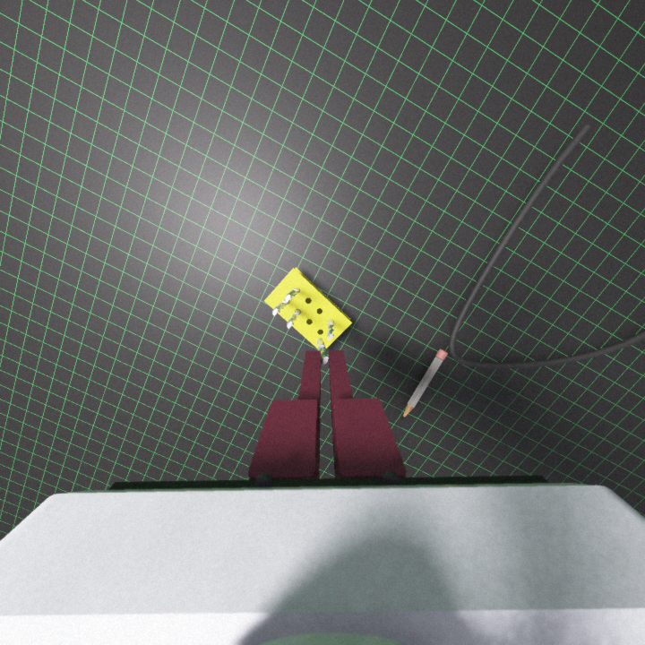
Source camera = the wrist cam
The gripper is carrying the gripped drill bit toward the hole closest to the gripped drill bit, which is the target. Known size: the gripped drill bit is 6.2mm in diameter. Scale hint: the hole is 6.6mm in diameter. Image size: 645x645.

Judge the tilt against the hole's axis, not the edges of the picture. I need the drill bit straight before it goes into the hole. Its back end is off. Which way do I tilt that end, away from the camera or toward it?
Away from the camera.
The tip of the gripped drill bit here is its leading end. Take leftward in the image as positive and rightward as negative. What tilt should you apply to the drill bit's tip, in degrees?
-4°
